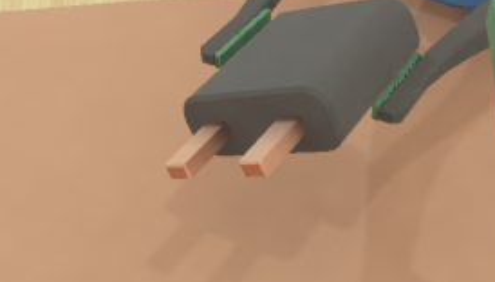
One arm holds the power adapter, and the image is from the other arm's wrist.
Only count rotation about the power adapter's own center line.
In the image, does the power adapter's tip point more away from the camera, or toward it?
Toward
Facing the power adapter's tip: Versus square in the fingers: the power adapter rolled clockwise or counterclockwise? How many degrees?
24° counterclockwise
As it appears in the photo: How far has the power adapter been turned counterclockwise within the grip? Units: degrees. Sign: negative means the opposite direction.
24
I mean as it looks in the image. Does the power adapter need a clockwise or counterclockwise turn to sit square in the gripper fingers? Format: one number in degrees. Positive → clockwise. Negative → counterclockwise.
24
